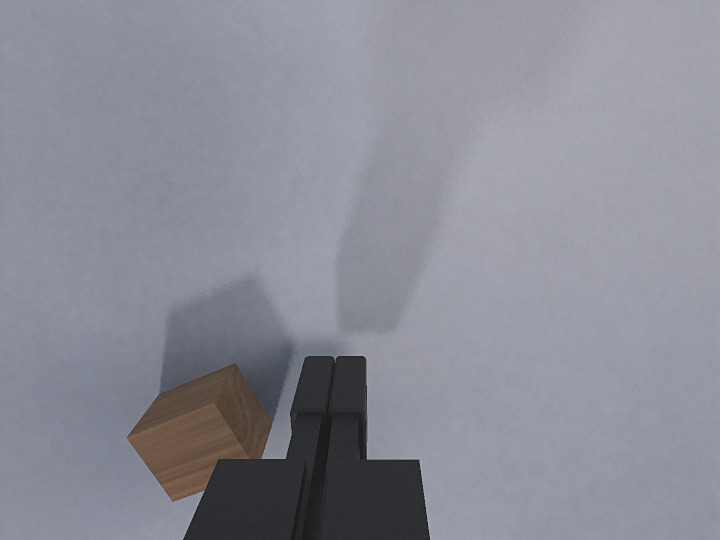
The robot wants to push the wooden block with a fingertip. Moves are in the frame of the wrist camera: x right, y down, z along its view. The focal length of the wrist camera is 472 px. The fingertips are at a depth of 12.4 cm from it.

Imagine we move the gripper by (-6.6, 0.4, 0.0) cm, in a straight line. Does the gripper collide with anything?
Yes

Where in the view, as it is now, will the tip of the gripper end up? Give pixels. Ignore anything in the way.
(81, 409)

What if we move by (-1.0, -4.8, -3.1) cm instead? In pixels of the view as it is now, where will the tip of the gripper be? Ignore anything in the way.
(278, 187)
